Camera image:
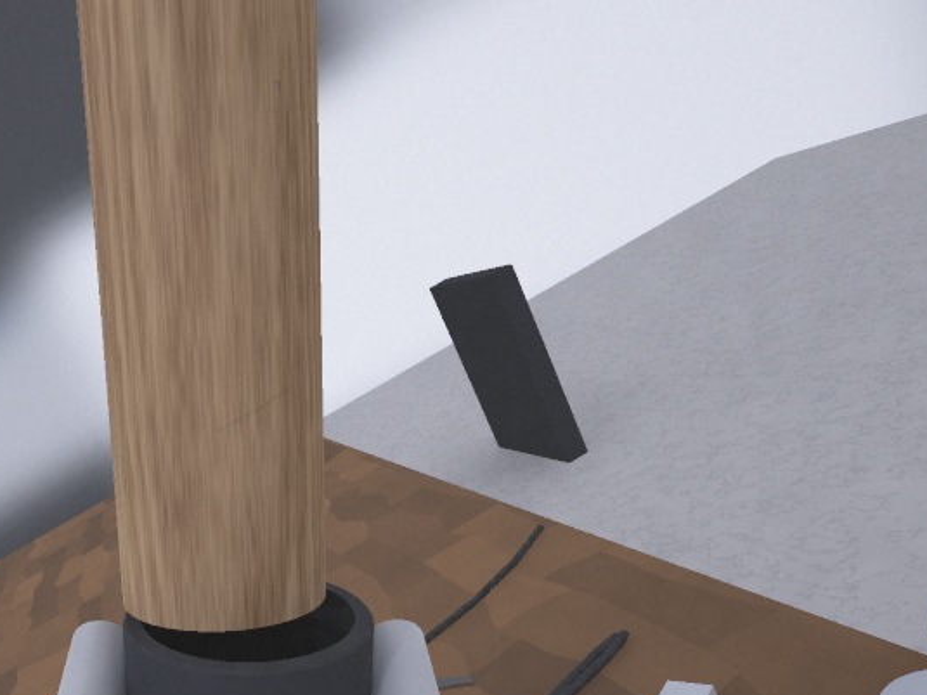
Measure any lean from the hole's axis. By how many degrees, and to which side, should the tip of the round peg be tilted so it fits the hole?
2.0° to the left

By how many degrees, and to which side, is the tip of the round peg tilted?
2.0° to the right

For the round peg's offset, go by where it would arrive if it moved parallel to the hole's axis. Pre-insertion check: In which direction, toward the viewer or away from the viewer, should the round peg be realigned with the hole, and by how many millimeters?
Toward the viewer, 4.4 mm

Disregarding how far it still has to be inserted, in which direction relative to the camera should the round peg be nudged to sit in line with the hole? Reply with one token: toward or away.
toward

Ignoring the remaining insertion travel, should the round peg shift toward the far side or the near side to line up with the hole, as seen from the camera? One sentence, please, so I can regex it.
It should shift toward the near side.

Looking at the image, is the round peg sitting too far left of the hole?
Yes

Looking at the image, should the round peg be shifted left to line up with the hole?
No

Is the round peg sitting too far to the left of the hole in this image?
Yes

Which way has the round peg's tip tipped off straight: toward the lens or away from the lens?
Toward the lens, by 3.1°.
